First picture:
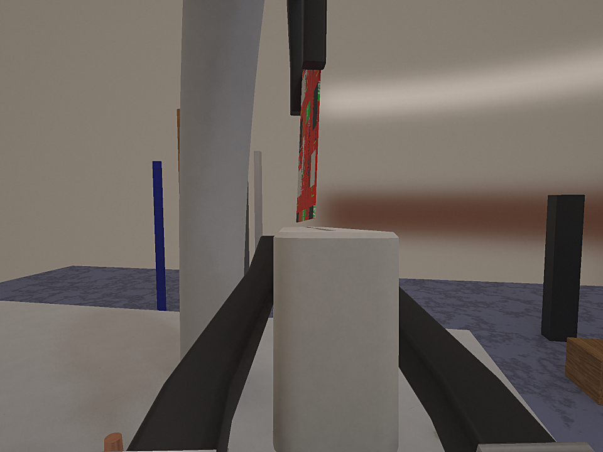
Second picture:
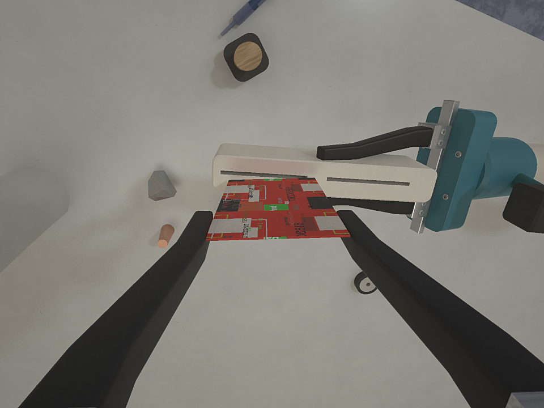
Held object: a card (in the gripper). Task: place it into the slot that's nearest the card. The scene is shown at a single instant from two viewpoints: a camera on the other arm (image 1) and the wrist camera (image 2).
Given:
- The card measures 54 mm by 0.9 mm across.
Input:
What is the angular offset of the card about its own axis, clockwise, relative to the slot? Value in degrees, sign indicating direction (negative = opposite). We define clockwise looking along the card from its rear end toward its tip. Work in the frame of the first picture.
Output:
-6
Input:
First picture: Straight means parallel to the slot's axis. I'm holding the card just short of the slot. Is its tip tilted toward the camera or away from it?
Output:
Toward the camera.
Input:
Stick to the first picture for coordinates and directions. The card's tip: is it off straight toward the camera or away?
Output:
Toward, by 2°.
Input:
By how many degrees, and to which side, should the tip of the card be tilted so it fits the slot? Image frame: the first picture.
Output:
2° to the right
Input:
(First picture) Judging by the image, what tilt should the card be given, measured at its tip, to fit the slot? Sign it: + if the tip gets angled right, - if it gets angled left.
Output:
2°
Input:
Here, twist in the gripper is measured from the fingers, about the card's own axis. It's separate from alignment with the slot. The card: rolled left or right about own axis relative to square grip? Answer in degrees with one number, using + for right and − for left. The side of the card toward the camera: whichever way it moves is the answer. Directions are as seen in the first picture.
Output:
+2
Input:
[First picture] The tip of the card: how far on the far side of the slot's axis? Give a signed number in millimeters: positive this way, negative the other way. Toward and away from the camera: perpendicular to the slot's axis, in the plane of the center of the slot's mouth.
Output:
-4.9
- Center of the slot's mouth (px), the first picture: (306,227)
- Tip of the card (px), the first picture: (304,220)
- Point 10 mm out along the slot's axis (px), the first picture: (306,207)
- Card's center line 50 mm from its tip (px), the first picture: (308,119)
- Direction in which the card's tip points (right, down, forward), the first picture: [-0.04, 1.00, -0.04]
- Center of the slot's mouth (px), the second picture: (264,175)
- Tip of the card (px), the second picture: (271,179)
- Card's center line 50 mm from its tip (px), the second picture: (274,205)
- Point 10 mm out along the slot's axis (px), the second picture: (264,179)
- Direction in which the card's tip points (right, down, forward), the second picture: [-0.02, -0.32, 0.95]
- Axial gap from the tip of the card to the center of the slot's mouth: 3.2 mm
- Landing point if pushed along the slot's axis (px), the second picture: (271,177)
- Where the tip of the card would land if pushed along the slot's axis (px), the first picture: (304,227)
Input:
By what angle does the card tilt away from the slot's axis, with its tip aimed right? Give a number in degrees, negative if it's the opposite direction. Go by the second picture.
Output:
+1
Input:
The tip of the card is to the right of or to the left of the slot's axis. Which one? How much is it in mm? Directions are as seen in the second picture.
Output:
Right, 4.3 mm
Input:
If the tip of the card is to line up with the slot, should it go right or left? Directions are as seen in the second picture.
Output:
Left
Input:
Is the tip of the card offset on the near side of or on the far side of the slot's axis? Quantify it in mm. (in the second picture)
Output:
Far side, 2.6 mm
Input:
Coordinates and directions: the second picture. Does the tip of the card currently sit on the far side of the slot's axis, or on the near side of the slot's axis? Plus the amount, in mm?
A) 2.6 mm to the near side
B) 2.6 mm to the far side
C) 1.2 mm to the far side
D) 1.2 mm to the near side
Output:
B
